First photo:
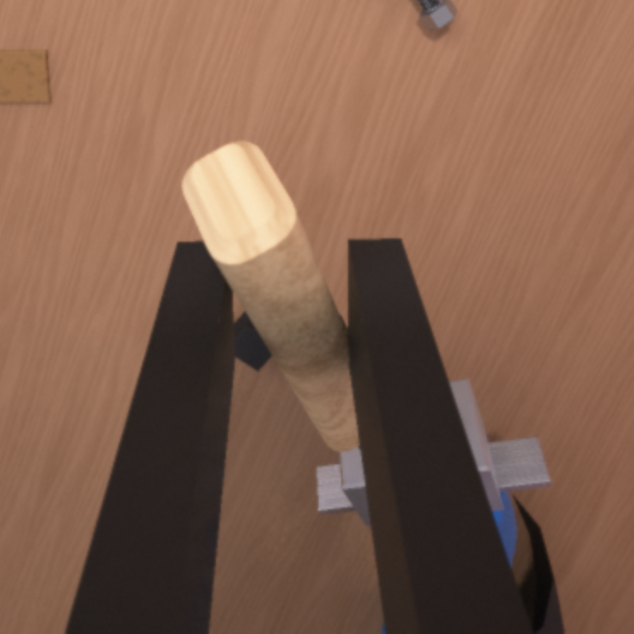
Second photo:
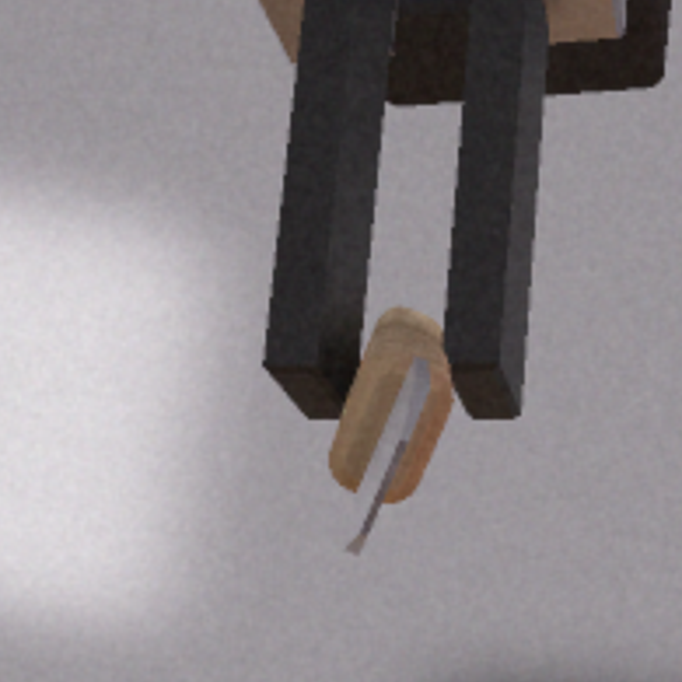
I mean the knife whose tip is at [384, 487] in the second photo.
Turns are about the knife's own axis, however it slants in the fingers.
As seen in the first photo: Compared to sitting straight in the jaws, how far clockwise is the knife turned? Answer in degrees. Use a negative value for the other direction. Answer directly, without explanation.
-25.1
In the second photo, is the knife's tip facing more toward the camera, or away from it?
Toward
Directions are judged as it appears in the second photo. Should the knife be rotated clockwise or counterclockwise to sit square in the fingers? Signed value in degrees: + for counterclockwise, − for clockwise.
+25.1
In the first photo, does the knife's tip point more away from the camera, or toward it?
Away
